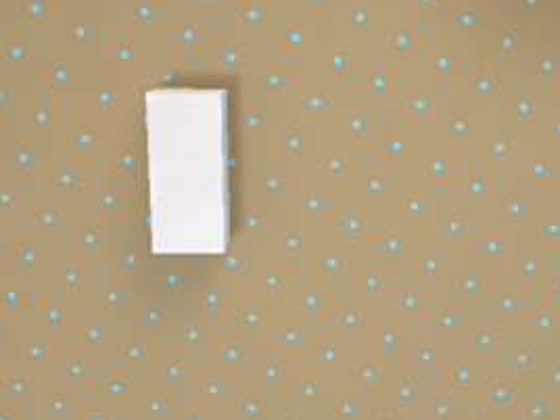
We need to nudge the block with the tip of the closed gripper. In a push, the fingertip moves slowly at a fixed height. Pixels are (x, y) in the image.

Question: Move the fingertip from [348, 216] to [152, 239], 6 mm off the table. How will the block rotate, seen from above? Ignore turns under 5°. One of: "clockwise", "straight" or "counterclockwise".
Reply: clockwise
